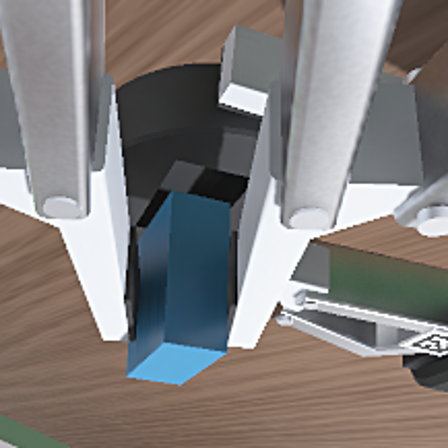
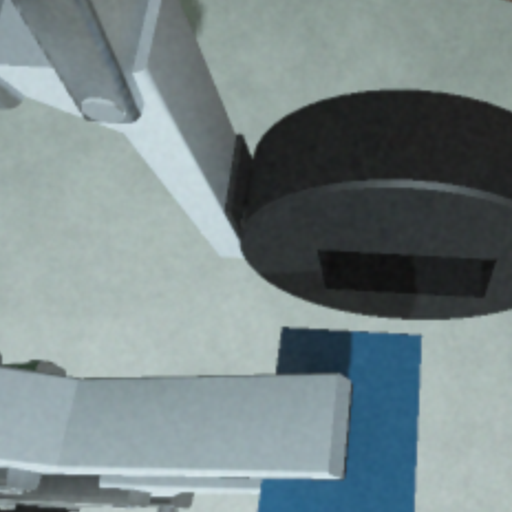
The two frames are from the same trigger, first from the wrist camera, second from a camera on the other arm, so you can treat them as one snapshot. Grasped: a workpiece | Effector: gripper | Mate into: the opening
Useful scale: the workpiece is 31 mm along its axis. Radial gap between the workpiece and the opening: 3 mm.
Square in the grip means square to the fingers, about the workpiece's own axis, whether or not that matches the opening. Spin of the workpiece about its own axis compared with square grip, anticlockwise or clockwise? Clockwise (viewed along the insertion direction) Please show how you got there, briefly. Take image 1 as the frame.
Across its leading end, its midline runs from [152, 218] to [207, 230]
Square in the fingers, that would run from [151, 223] to [209, 225]
So it's rolled about 19° clockwise
Final answer: Clockwise
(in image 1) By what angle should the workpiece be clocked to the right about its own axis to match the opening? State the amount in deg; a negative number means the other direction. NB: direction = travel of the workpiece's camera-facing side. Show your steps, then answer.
Across its leading end, its midline runs from [152, 218] to [207, 230]
Matched to the opening, that would run from [152, 218] to [207, 230]
So it's rolled about 0°
Final answer: 0
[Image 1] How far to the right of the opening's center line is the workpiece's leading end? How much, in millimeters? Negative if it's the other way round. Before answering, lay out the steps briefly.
Leading end at [180, 224], opening at [191, 204]
Gap along the axis ≈ 10.8 mm
Pushed straight in, it lands at [182, 179]
Its miss has a component of 9.9 px to the left
Scale that way ≈ 4.56 px/mm
Offset = 9.9 / 4.56 = 2.2 mm
Final answer: -2.2
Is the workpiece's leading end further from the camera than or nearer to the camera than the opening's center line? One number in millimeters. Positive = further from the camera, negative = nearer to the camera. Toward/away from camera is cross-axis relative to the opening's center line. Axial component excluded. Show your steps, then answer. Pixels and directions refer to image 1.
Image 1: leading end at [180, 224], opening at [191, 204]
Image 2: leading end at [353, 340], opening at [405, 275]
Let g be the gap along the axis, d the offset away from image 1's camera, and s the offset to the right in image 1
s ≈ -2.2 mm
In image 1 it looks 4.2 mm out along the axis: 0.86 g + 0.51 d = 4.2
In image 2 it looks -8.6 mm across the axis (right is positive): 0.94 d - 0.33 s = -8.6
Solving: g = 10.8 mm, d = -9.9 mm
Final answer: -9.9
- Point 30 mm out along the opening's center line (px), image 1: [186, 328]
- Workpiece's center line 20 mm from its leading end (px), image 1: [175, 314]
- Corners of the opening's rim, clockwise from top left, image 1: [176, 160], [256, 179], [203, 240], [134, 226]
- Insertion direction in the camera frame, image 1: [0.05, -0.93, 0.37]
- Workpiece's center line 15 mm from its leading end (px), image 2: [346, 427]
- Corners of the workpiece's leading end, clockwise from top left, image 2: [281, 326], [422, 334], [419, 353], [290, 346]
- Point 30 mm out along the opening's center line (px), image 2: [396, 450]
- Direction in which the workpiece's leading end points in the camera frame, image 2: [0.05, -0.90, 0.43]
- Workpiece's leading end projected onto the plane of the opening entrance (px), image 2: [358, 283]
